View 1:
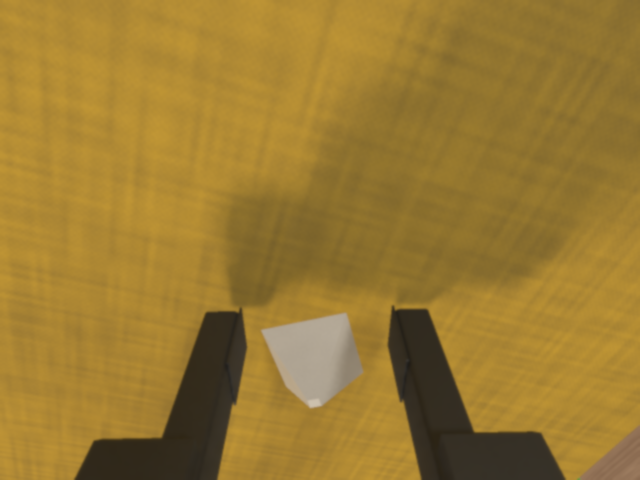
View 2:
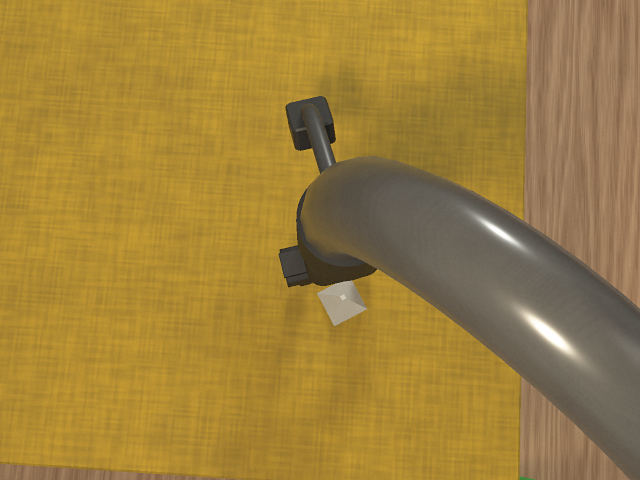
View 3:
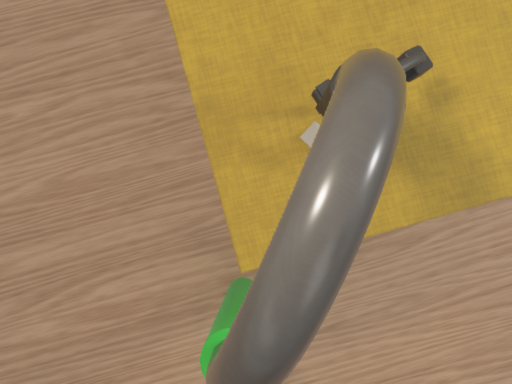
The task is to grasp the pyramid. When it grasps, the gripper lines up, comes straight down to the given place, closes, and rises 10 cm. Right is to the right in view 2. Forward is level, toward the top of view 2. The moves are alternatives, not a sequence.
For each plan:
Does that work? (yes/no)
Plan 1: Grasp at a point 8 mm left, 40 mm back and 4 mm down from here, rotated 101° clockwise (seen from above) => no
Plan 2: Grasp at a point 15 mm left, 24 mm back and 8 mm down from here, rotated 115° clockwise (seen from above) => no
